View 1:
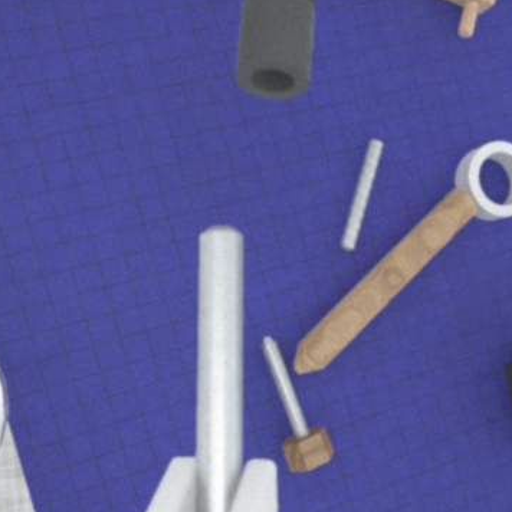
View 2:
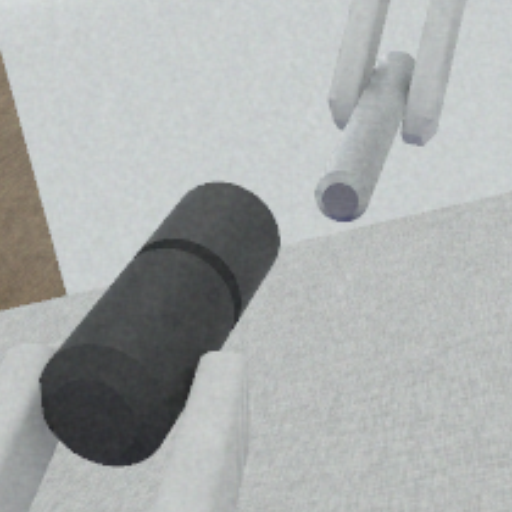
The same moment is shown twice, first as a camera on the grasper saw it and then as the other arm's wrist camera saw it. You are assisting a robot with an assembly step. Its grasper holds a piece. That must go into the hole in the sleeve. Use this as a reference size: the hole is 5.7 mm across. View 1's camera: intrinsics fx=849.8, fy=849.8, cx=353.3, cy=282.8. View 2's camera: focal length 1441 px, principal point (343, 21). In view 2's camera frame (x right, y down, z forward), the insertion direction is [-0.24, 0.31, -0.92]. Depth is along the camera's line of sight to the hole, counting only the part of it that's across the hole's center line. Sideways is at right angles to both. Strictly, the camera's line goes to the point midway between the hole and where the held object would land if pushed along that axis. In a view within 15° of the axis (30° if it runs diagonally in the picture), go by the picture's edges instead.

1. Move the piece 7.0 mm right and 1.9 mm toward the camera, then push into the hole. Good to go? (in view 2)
Not yet. That move goes the wrong way. Tilt the piece's tail end 2 degrees right and 5 degrees toward the camera, pivoting on its tip. Move the piece 7.0 mm left and 1.9 mm toward the camera. Then guide it straight in.
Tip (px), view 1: (221, 229)
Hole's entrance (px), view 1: (272, 80)
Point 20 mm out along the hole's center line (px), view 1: (259, 228)
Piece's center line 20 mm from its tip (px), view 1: (220, 388)
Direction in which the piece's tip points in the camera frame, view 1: [-0.03, -0.97, 0.23]
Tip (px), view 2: (340, 200)
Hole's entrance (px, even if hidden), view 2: (225, 233)
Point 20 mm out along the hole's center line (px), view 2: (292, 140)
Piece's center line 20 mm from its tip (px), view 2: (371, 130)
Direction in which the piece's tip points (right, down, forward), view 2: [-0.17, 0.27, -0.95]
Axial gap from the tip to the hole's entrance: 18.7 mm
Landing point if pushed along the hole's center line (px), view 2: (285, 294)
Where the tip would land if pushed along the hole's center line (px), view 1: (234, 97)
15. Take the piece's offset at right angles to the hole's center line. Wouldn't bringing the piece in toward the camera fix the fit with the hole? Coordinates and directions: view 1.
Yes
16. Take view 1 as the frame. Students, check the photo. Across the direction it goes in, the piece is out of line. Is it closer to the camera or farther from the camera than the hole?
Farther
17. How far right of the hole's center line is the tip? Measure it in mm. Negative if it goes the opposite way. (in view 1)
-4.6
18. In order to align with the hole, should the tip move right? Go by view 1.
Yes
